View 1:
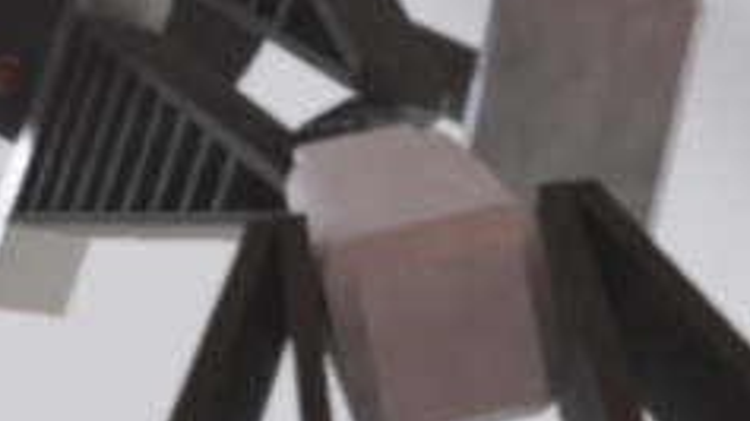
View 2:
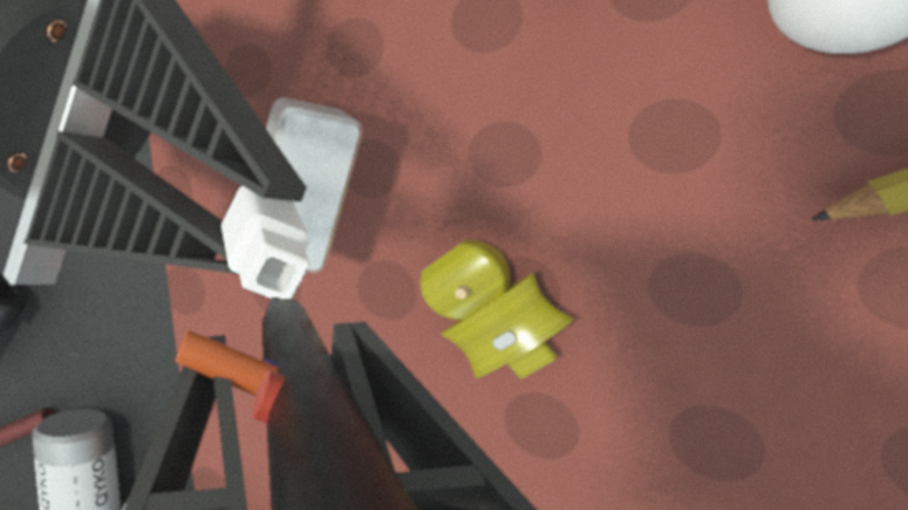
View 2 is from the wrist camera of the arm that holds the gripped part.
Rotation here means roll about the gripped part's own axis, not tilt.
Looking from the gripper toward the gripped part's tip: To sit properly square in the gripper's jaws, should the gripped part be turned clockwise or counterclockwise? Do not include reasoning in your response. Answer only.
counterclockwise
